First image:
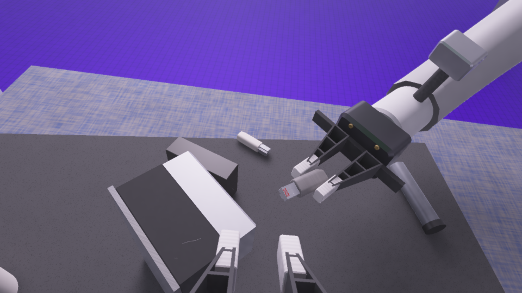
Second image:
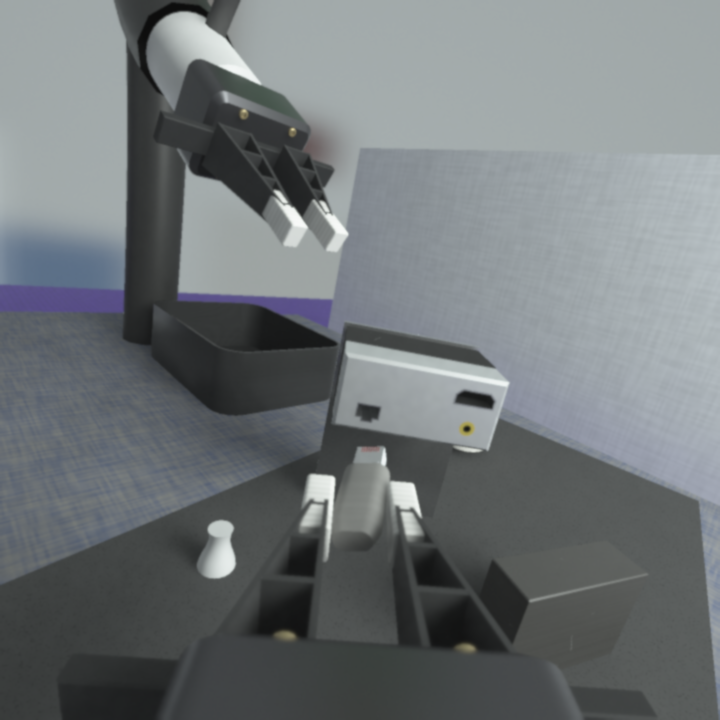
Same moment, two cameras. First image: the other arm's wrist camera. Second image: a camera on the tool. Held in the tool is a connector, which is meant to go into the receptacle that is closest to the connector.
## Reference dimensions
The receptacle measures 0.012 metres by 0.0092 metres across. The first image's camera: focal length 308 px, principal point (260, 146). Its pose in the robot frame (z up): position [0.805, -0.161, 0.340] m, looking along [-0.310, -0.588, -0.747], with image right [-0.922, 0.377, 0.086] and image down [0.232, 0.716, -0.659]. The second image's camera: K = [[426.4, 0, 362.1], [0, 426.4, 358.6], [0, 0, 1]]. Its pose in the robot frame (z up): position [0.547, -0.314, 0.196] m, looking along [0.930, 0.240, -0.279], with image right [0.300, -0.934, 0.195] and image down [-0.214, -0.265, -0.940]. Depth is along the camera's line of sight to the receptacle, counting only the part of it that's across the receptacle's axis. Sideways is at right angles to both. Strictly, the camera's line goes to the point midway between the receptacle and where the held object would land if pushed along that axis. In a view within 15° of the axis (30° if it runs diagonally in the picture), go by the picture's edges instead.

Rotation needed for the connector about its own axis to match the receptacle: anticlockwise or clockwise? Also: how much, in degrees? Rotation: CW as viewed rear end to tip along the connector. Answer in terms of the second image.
Clockwise, 18 deg

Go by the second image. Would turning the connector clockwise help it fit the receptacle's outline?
Yes.

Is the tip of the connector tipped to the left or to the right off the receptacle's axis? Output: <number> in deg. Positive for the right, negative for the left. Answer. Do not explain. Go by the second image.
10

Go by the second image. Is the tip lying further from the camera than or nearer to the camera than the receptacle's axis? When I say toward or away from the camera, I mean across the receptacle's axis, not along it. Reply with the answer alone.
Nearer

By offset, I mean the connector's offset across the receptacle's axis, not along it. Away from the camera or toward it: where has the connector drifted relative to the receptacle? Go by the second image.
Toward it

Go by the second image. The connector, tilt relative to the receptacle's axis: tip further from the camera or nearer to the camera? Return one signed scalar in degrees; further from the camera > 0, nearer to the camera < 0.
-4

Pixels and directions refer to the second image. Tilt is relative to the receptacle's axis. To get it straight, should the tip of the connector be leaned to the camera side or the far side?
Lean it 4° to the far side.
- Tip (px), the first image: (282, 194)
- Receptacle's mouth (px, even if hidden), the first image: (240, 226)
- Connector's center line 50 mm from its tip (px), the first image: (323, 176)
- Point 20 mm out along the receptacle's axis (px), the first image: (258, 212)
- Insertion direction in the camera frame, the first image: [-0.75, 0.45, -0.48]
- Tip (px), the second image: (372, 453)
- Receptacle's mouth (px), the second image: (368, 411)
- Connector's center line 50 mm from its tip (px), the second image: (352, 539)
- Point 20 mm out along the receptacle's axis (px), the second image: (369, 427)
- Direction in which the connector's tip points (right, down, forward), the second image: [0.15, -0.36, 0.92]
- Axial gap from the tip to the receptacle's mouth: 48.2 mm
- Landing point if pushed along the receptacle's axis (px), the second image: (368, 408)
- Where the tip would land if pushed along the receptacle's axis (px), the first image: (240, 225)
